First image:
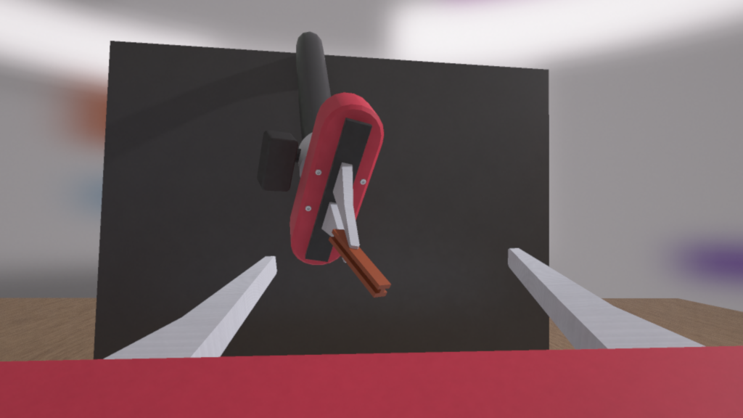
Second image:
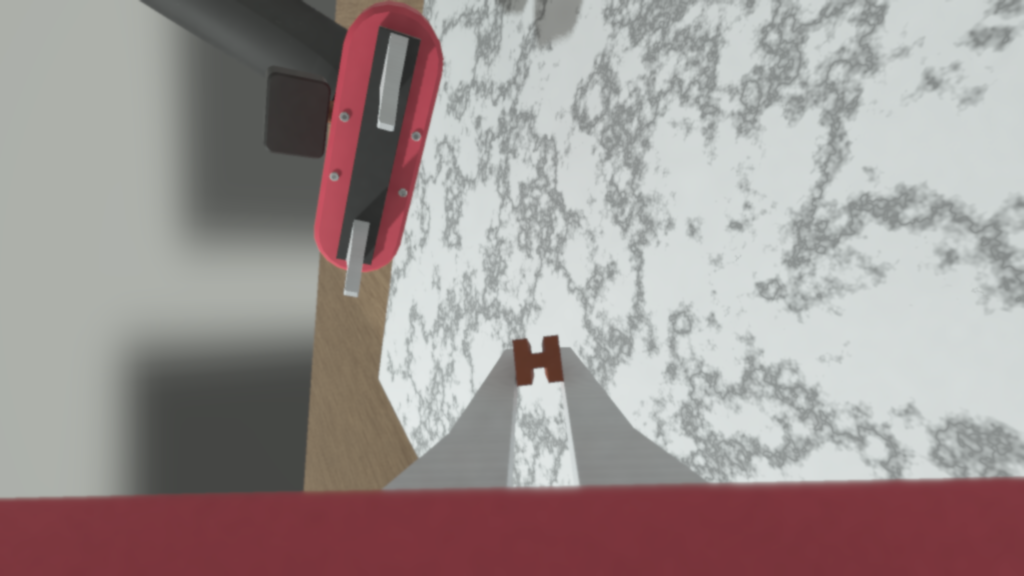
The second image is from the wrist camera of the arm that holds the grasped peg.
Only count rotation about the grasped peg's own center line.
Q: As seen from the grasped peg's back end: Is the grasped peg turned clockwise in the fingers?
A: no
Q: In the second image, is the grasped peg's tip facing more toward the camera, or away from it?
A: away
